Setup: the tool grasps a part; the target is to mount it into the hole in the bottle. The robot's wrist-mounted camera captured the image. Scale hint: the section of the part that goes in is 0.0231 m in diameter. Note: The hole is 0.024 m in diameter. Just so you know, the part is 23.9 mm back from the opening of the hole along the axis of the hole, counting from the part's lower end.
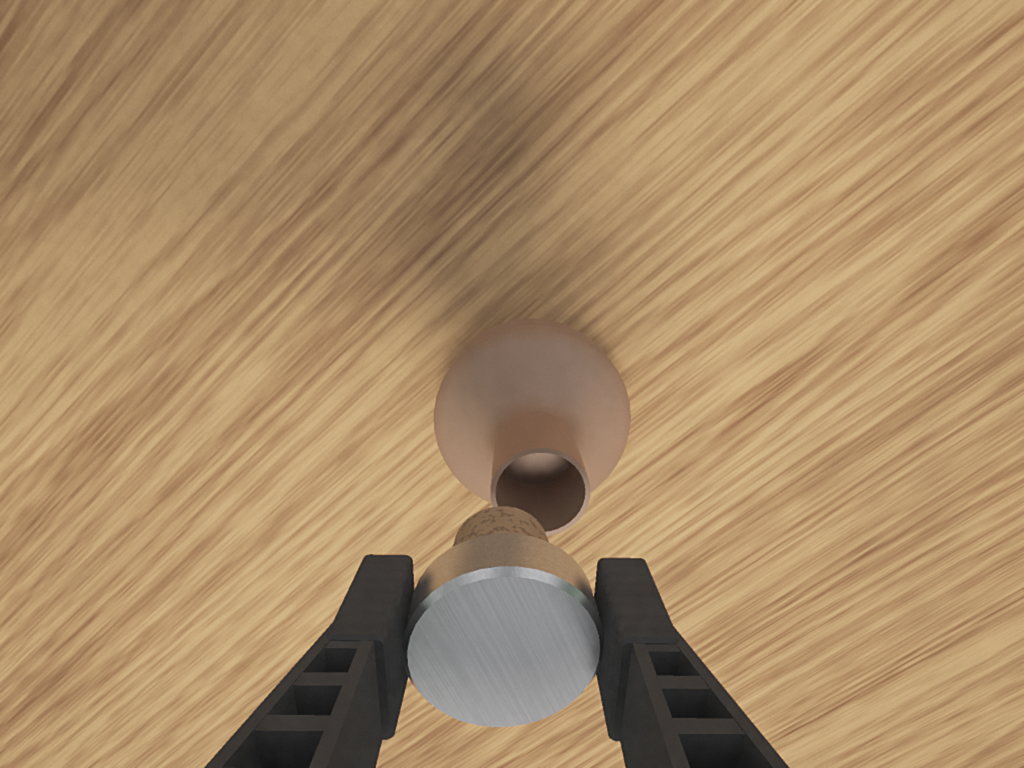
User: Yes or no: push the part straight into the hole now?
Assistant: No. Swing the part's back end 3 deg left, pivoting on its leading end. Shift the part 9.9 mm right and 1.7 mm to the far side. Then push it straight in.
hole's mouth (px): (540, 493)
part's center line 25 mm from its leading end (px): (504, 645)
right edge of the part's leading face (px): (547, 544)
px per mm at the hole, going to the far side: 3.3
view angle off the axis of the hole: 31 deg
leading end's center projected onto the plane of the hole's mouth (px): (503, 489)
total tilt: 3 deg
